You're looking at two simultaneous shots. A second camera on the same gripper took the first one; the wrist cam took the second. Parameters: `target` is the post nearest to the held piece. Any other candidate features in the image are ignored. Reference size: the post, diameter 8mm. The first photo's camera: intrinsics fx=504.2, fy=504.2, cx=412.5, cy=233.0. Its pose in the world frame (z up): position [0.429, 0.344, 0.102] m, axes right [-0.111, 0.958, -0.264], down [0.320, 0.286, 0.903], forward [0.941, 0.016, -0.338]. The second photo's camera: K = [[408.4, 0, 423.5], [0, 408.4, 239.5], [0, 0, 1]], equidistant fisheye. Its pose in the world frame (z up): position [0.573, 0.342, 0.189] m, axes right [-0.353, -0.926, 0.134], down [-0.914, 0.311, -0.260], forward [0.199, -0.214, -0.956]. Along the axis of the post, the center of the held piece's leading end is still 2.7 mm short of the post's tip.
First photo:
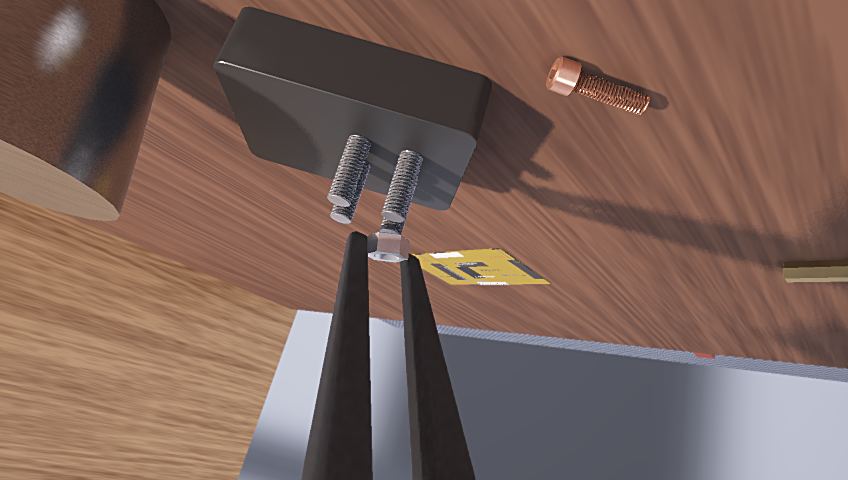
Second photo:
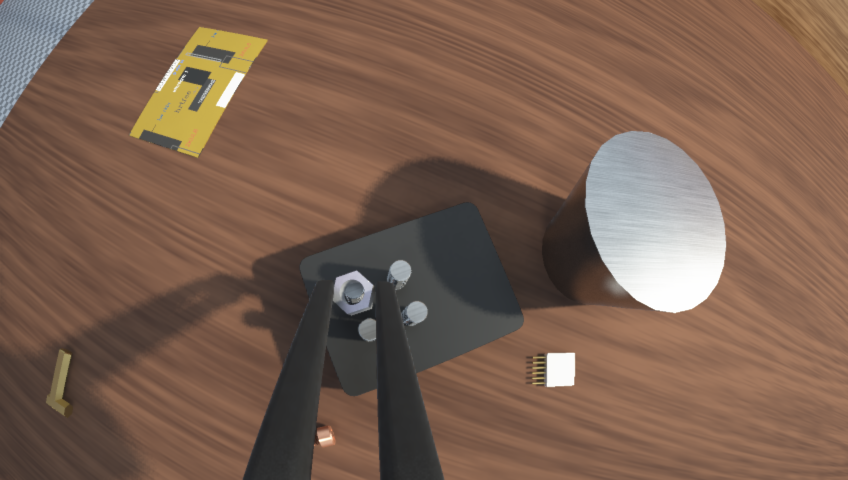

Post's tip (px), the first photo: [390, 233]
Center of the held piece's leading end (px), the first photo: [388, 237]
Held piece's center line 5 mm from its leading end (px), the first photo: [386, 251]
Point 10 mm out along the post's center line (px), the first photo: [381, 260]
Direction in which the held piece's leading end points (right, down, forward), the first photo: [0.10, -0.96, 0.28]
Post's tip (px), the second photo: [353, 287]
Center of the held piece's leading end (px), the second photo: [356, 294]
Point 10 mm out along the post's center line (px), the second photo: [352, 282]
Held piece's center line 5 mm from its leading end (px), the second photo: [353, 292]
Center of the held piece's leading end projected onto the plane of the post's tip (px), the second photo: [356, 295]
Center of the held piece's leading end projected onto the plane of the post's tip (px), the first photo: [390, 230]
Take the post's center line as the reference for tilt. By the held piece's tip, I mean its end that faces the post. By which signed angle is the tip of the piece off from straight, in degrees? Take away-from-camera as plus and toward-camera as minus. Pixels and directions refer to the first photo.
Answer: -3°
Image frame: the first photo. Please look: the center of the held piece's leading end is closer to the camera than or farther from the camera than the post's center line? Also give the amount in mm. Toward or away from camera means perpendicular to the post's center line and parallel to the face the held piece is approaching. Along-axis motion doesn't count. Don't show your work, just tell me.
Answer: 3.2 mm closer
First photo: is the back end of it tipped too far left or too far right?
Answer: right
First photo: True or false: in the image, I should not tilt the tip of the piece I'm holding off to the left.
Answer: True
